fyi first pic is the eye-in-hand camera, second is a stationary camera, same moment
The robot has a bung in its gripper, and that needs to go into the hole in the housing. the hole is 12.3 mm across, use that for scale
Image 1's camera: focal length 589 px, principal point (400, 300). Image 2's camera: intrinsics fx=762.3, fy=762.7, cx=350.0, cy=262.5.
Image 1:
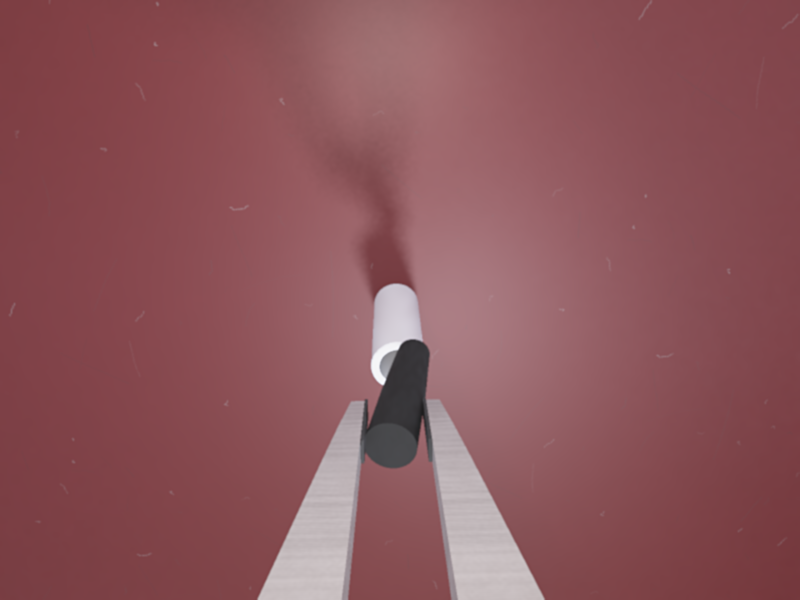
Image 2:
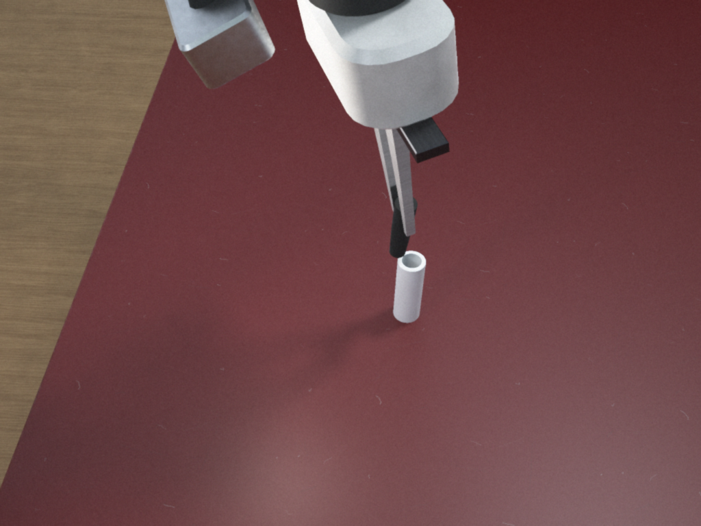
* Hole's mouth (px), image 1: (398, 366)
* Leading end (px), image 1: (413, 353)
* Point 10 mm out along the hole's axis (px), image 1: (398, 383)
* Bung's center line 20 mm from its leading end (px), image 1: (405, 388)
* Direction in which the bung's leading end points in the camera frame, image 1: [0.14, -0.38, 0.91]
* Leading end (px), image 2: (397, 251)
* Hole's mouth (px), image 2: (411, 260)
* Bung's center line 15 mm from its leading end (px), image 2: (400, 236)
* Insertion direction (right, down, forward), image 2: [-0.01, 0.68, 0.73]
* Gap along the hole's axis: 6 mm
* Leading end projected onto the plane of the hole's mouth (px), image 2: (396, 258)
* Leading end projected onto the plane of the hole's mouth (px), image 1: (412, 344)
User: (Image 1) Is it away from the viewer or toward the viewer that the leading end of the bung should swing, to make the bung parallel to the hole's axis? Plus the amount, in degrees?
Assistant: Toward, 1 degree
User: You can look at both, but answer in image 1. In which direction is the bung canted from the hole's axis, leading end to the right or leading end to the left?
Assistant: Right
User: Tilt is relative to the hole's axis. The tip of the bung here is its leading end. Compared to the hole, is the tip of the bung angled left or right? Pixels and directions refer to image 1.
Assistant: Right.
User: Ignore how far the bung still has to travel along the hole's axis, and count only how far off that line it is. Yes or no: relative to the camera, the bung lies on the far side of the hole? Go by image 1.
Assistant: No
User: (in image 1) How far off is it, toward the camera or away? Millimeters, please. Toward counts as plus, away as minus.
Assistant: +8 mm
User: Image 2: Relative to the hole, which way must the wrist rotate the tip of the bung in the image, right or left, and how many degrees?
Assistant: Right, 3 degrees
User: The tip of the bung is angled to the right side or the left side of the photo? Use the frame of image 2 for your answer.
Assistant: It is angled to the left side.
